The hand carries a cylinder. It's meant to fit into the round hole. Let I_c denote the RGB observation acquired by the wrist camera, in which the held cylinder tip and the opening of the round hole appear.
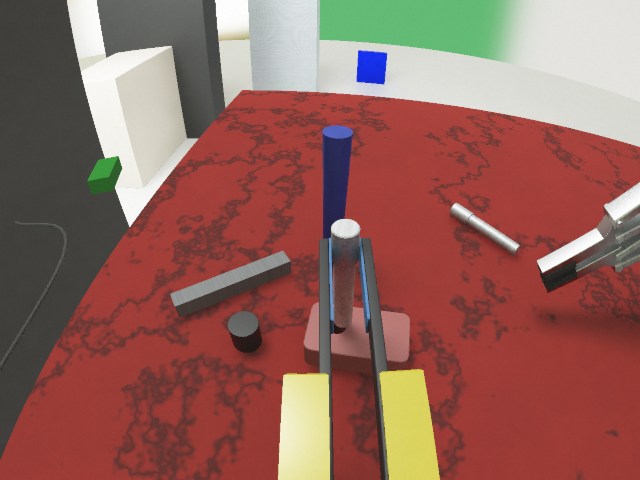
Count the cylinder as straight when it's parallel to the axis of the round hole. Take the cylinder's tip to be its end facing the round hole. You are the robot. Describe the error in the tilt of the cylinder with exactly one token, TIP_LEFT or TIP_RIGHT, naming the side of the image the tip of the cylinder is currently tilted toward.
TIP_RIGHT
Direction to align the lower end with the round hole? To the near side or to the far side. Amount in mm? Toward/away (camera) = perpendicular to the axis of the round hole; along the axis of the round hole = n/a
far side, 0.1 mm
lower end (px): (342, 320)
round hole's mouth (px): (336, 325)
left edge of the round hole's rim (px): (327, 324)
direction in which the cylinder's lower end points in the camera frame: [0.02, 0.74, 0.67]
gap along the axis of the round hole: 6.1 mm
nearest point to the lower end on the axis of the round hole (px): (337, 319)
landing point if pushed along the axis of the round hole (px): (342, 326)
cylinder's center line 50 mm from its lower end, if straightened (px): (349, 254)
